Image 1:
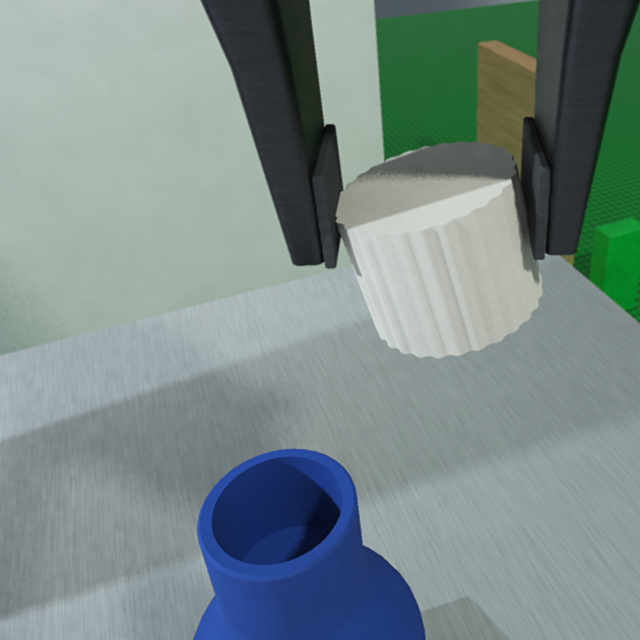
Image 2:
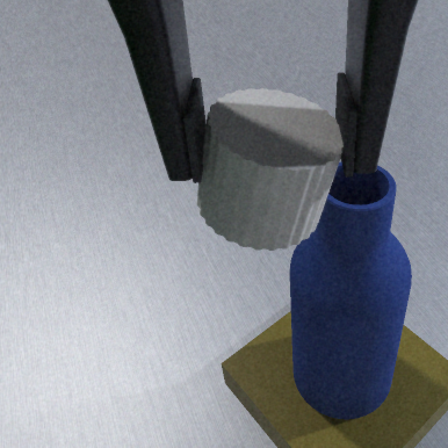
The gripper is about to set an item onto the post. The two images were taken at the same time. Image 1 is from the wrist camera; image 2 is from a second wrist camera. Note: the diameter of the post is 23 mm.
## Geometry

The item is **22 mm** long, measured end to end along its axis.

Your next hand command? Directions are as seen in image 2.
Swing the item's tail end 13 degrees left, pivoting on its lower end. Move the item 25.1 mm right and 28.5 mm away from the camera. Then push it straight on.
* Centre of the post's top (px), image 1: (278, 506)
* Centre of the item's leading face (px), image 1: (457, 299)
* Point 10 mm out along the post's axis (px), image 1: (268, 459)
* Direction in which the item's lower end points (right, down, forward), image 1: [0.24, 0.83, 0.51]
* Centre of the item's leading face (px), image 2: (259, 203)
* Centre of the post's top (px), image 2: (356, 183)
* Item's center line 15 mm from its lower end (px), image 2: (271, 152)
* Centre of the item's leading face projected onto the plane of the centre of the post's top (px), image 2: (263, 255)
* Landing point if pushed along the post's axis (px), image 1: (458, 379)
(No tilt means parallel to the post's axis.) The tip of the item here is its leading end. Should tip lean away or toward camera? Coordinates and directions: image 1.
away
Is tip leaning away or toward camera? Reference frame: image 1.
toward
